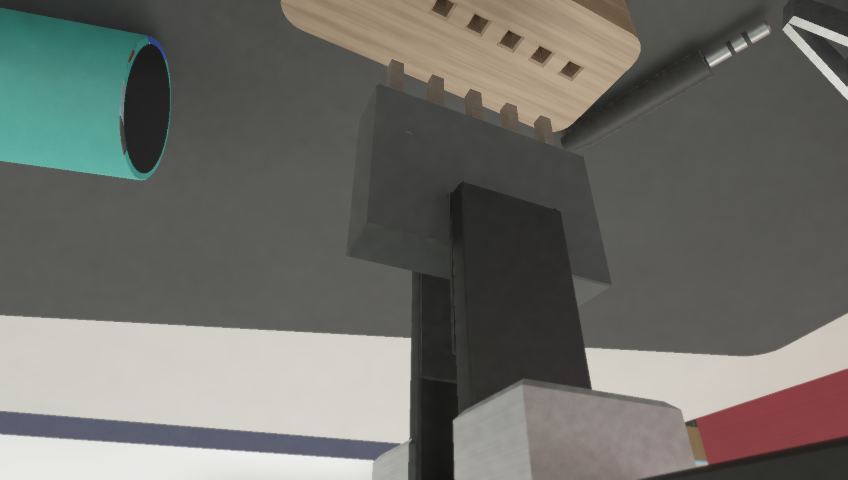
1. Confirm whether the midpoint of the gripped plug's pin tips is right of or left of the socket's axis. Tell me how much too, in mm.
8 mm left

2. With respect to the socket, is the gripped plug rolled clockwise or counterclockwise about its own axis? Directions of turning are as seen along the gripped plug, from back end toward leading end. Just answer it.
counterclockwise

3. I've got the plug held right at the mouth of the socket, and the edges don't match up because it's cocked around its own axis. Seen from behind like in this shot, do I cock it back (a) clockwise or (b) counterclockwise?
a

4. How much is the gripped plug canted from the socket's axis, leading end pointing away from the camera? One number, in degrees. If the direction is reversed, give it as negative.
0.0

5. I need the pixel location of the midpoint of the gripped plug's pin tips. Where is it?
(472, 95)

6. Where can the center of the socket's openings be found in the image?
(510, 41)

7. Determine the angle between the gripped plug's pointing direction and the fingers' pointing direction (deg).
0.0

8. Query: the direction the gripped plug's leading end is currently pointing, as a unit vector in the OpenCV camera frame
[0.00, -0.84, 0.55]

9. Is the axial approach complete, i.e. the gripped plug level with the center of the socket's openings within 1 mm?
no

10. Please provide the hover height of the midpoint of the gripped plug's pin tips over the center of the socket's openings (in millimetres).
15

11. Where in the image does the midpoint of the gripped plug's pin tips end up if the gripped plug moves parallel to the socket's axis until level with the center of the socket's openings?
(469, 45)

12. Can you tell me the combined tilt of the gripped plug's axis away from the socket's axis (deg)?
0.0
